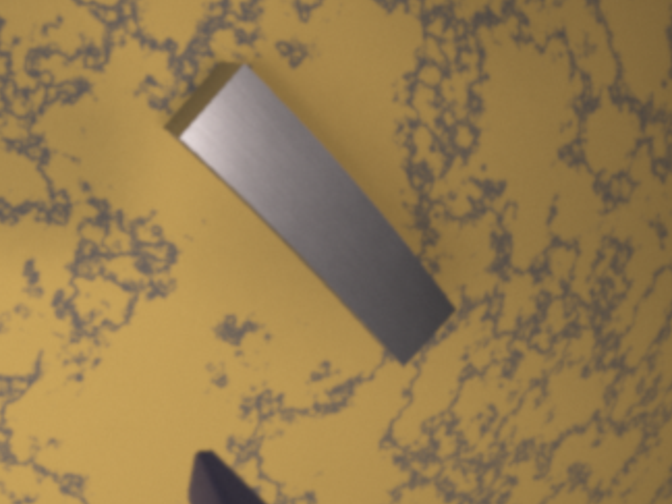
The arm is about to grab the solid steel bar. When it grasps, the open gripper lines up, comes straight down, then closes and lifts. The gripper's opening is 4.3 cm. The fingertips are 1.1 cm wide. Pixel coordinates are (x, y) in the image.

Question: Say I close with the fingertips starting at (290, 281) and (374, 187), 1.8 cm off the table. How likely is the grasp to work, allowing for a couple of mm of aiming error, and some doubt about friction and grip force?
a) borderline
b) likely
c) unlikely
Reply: b
